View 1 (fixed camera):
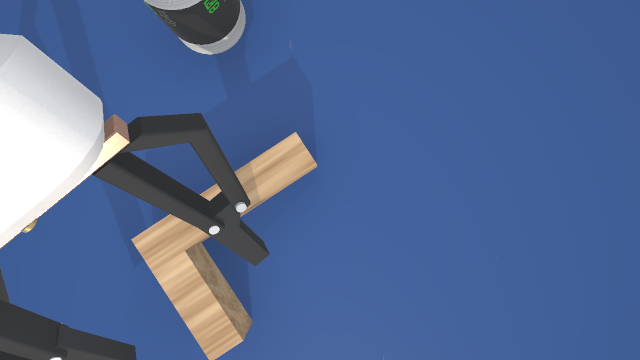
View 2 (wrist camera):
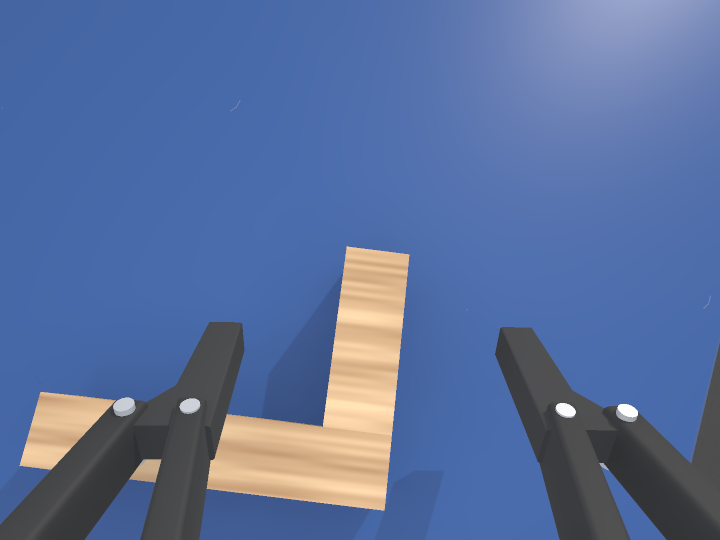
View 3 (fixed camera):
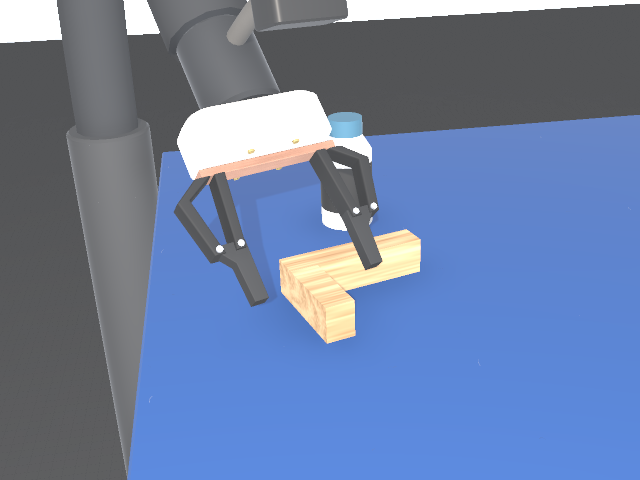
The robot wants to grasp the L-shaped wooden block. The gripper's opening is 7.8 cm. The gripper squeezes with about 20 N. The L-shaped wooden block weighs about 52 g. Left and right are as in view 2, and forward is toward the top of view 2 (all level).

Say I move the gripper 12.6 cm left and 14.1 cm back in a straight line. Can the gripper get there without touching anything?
No.
